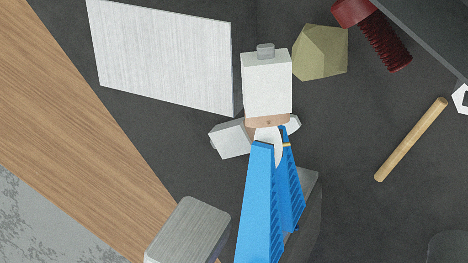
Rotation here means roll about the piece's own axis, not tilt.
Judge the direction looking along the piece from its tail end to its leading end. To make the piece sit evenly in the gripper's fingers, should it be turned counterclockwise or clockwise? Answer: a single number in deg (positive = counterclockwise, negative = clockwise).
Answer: 31
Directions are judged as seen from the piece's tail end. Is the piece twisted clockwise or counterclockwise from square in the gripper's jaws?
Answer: Clockwise
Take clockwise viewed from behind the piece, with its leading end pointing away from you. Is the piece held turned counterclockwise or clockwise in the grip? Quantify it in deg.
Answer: 31° clockwise
